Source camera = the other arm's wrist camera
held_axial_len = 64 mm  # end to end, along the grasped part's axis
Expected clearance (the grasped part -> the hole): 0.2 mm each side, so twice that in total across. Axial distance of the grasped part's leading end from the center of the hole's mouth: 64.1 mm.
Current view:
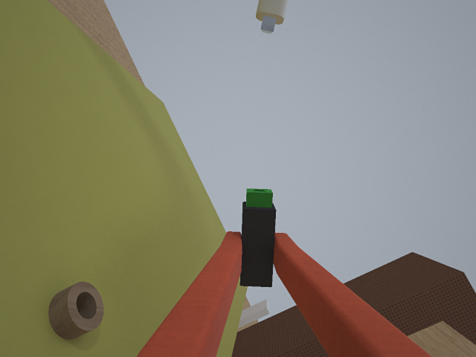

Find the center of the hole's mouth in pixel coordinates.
(259,190)
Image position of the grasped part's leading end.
(266,31)
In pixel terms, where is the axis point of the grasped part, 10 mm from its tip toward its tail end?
(272,5)
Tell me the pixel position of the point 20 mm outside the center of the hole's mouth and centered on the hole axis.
(261,143)
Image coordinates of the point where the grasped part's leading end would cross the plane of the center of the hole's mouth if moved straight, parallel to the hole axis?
(259,189)
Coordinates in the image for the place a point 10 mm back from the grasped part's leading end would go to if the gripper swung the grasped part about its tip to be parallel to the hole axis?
(267,4)
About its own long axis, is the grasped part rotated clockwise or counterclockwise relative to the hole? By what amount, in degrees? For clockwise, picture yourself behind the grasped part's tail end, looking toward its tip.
Hard to tell from this view: somewhere between 24° clockwise and 12° counterclockwise. I'd look again from closer, or from another side.
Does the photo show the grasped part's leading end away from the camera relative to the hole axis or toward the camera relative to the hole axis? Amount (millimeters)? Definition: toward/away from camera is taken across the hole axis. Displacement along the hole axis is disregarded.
Unclear from this view: probably between 1.0 mm toward and 9.0 mm away. I'd look again from closer, or from another side.
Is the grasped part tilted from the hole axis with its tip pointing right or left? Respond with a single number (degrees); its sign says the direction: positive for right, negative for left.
-11
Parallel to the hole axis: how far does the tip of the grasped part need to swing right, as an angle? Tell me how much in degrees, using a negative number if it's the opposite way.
11
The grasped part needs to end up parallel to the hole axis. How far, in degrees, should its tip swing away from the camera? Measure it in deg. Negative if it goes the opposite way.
0
